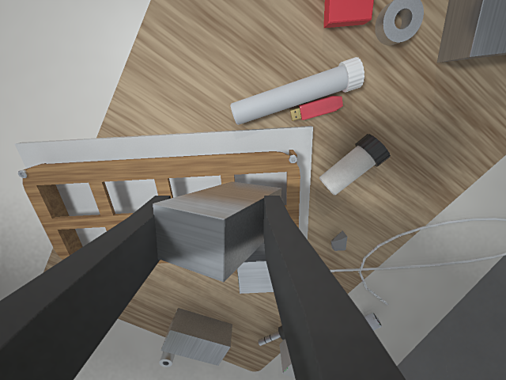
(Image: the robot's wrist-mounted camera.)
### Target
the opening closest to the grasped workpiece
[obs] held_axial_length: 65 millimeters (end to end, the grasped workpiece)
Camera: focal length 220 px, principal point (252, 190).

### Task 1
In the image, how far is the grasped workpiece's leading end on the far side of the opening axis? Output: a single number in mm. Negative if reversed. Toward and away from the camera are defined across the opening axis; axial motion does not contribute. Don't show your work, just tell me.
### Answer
1
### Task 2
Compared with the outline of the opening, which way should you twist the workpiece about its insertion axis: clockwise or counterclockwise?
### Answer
Twist it counterclockwise.
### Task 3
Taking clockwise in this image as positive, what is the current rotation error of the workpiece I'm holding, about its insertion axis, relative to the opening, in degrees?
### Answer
+3°
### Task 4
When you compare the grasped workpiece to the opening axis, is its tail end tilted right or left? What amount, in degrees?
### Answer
left, 25°
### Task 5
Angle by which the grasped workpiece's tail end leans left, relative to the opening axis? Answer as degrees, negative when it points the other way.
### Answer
25
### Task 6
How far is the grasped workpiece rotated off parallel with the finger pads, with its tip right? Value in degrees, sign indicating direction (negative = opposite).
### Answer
25
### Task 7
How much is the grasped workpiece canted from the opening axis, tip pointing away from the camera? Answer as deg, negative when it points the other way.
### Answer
14
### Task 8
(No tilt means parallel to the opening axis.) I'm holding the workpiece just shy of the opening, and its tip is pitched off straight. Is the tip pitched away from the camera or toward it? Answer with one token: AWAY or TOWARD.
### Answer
AWAY
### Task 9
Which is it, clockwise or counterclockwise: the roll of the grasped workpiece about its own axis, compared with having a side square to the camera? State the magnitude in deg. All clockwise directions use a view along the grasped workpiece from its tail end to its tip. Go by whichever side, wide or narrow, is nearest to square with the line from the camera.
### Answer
clockwise, 35°
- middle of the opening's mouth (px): (261, 191)
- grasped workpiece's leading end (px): (254, 203)
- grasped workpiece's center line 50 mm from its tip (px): (209, 228)
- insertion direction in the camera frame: [-0.01, -0.39, 0.92]
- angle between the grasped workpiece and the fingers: 27°
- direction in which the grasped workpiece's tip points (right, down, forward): [0.43, -0.18, 0.89]
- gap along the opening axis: 18 mm
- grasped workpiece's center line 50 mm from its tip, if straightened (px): (256, 253)
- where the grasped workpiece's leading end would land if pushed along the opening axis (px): (254, 192)
